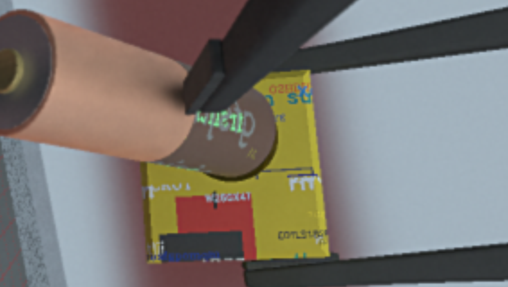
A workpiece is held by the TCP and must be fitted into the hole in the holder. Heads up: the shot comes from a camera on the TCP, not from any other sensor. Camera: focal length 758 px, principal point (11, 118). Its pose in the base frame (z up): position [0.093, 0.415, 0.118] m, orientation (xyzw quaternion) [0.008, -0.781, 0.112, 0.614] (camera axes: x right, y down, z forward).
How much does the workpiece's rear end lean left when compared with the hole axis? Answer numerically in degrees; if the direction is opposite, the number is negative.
32

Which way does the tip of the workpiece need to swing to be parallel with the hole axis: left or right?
left

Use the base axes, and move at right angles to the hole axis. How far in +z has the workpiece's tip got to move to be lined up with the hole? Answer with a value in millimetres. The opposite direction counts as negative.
0

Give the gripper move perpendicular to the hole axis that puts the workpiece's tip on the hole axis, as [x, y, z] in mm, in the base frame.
[0.0, -0.5, 0.2]

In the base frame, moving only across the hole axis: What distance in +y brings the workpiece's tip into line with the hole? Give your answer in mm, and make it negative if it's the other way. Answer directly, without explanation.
0

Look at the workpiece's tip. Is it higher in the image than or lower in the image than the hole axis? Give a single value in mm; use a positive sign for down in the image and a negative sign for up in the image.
0

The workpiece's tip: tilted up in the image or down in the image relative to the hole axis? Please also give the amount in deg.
down, 2°

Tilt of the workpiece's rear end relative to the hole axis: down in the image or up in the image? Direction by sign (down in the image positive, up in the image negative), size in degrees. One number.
-2

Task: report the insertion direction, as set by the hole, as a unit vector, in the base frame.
[-1.00, 0.00, -0.01]
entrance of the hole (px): (230, 136)
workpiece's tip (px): (232, 130)
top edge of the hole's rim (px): (228, 91)
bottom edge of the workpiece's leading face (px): (233, 176)
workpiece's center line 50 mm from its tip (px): (88, 92)
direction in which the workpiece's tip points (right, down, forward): [0.72, 0.15, 0.68]
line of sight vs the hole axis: 8°
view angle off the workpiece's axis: 31°

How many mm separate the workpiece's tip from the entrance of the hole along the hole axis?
Hard to tell from nearly end-on: roughly 3 to 23 mm. A look from the side would settle it.
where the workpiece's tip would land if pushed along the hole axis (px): (229, 138)
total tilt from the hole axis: 32°
